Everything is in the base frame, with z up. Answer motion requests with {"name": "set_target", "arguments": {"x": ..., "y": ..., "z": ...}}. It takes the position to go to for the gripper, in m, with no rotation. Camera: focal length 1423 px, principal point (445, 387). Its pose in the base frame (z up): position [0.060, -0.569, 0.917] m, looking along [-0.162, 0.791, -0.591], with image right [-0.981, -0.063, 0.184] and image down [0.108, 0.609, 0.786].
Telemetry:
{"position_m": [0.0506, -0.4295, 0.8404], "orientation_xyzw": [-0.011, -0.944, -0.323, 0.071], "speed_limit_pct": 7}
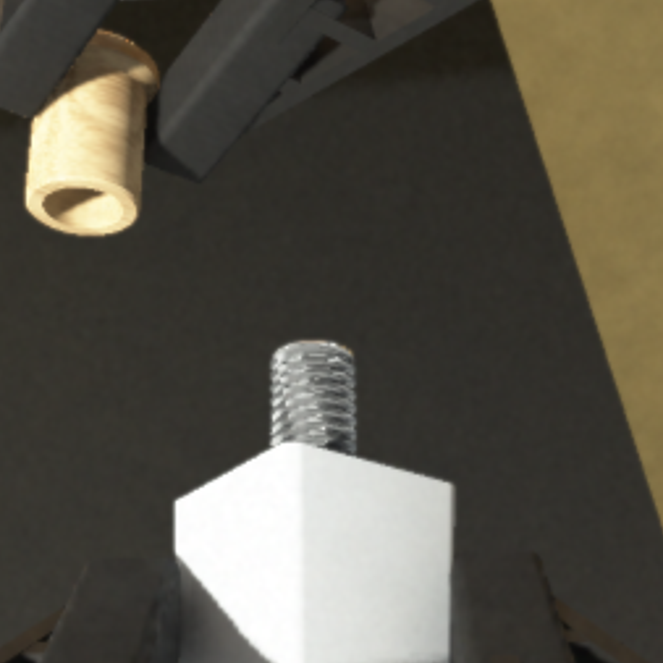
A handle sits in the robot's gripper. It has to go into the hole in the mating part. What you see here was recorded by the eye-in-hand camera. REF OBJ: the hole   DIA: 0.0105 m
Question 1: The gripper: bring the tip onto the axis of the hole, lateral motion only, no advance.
{"name": "set_target", "arguments": {"x": 0.0807, "y": -0.4145, "z": 0.8327}}
